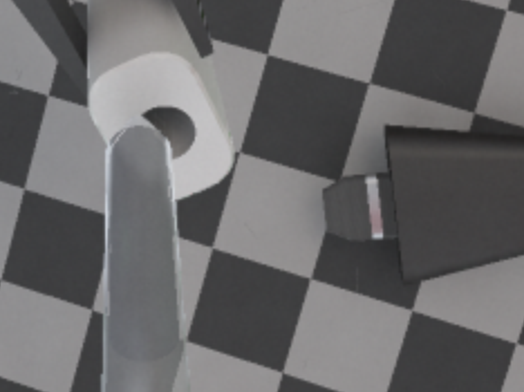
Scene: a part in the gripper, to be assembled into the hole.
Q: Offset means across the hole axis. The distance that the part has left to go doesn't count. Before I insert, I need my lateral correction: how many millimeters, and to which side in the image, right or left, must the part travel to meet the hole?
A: 5 mm, right
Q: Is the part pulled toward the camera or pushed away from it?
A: pulled
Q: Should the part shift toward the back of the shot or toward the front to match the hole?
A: Toward the back
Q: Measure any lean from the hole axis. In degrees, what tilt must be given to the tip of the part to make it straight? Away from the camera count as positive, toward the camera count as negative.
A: +2°
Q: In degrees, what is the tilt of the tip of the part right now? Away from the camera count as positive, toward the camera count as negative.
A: -2°
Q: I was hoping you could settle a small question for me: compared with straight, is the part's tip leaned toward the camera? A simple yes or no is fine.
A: Yes
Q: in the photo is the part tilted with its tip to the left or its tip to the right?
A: right
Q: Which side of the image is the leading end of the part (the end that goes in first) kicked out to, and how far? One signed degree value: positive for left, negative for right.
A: -2°
